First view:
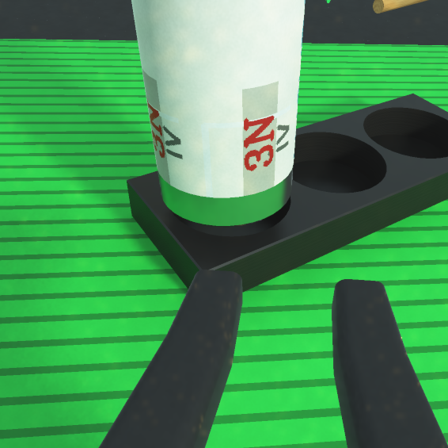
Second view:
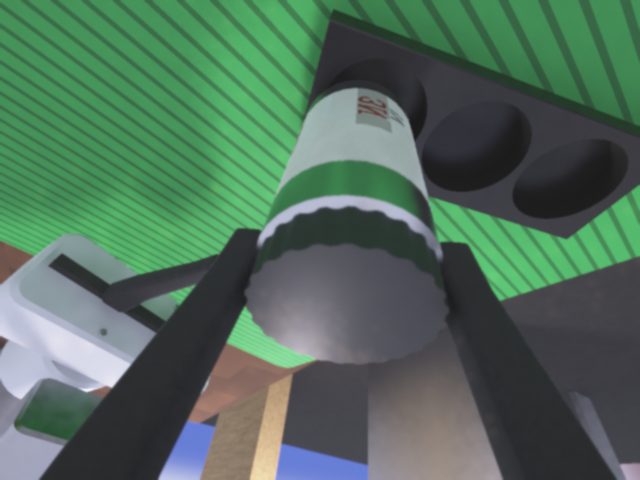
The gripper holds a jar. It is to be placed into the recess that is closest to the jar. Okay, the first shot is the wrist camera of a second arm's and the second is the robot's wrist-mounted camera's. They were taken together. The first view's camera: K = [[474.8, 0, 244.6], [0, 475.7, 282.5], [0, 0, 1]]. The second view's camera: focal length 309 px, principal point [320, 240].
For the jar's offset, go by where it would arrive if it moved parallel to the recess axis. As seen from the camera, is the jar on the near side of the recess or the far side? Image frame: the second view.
far
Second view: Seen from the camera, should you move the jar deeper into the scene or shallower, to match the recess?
Shallower
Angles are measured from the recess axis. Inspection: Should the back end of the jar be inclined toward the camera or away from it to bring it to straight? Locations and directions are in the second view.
The back end should be inclined 4° away from the camera.
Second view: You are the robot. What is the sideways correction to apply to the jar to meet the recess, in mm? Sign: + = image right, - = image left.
+8 mm
